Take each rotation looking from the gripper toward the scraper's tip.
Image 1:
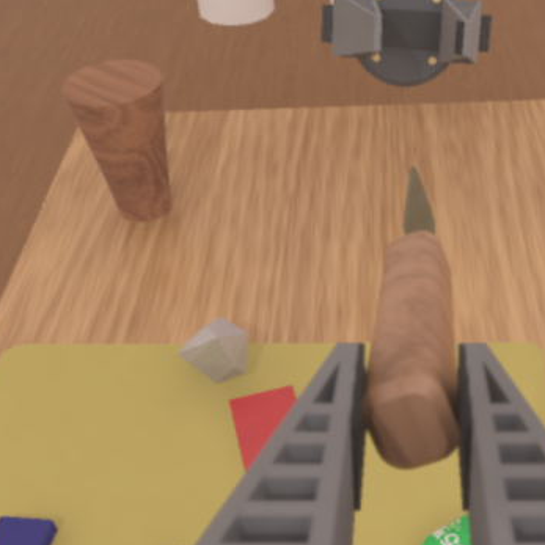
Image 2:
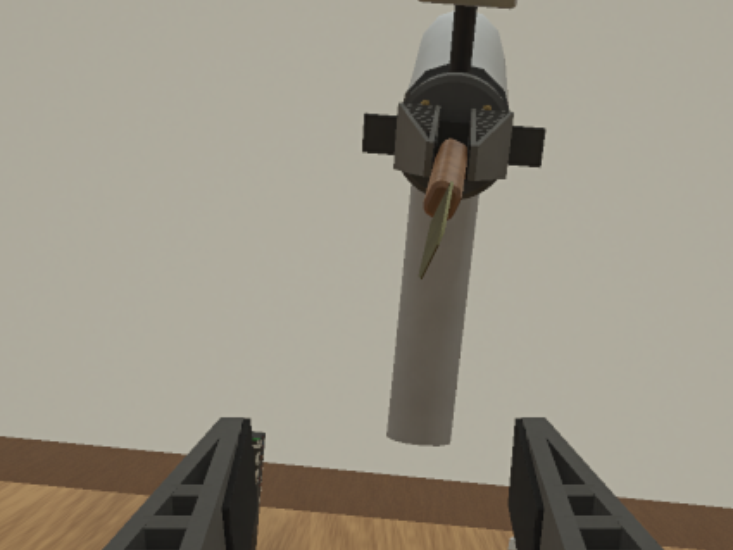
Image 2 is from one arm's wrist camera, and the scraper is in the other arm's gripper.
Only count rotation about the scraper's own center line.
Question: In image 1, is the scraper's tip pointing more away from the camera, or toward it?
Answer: away
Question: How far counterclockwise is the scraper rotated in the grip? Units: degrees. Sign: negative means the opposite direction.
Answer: +21
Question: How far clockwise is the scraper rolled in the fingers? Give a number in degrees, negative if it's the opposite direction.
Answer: -21
